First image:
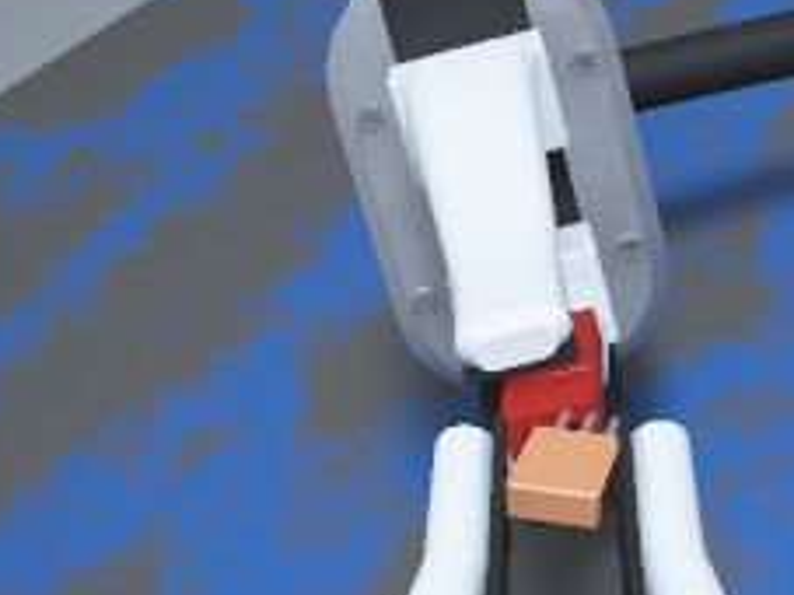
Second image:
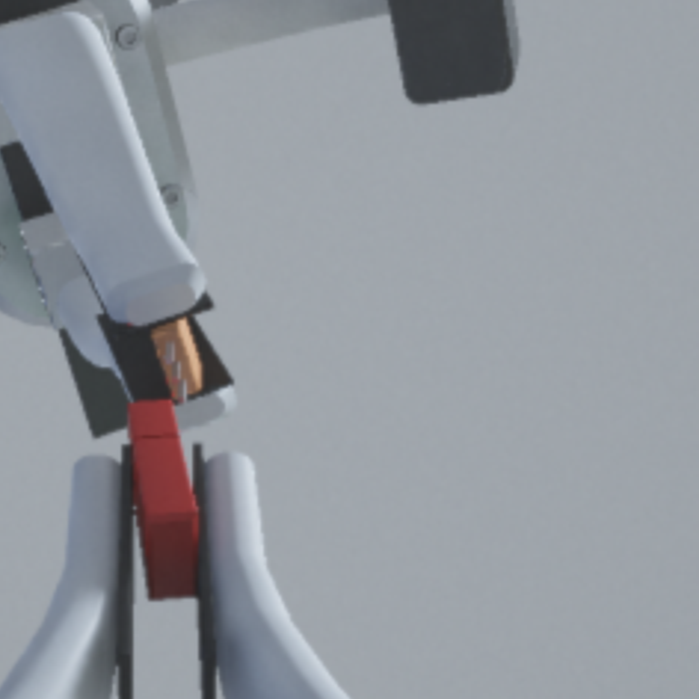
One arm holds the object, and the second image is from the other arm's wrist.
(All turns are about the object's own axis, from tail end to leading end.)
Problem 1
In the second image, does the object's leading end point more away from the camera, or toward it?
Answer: Toward
